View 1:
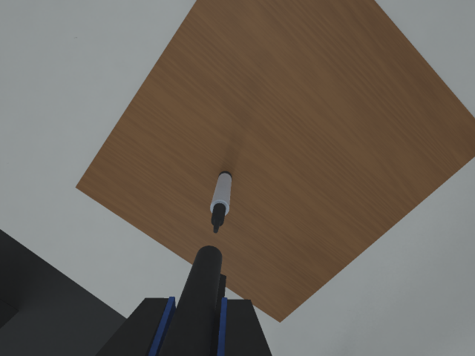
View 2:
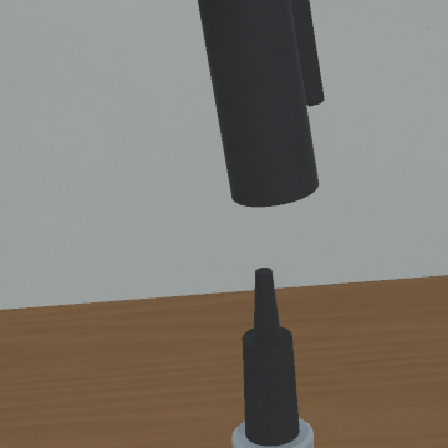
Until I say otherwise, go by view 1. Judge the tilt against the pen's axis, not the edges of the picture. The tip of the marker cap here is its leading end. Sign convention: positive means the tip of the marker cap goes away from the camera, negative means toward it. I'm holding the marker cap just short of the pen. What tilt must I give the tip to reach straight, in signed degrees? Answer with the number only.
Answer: -9
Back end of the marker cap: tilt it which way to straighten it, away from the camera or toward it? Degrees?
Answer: Away from the camera, 9°
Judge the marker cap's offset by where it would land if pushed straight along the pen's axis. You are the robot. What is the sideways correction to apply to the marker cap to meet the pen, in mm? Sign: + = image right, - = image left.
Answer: +0.6 mm
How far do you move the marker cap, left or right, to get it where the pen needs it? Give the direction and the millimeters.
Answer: 0.6 mm right
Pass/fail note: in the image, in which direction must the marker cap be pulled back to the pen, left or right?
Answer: Right
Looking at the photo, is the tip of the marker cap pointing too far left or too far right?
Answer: It's pointing too far right.
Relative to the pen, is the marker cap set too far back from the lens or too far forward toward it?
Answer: Too far back from the lens, 5.1 mm.
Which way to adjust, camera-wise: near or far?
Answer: Near.
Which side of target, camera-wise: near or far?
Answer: Far.
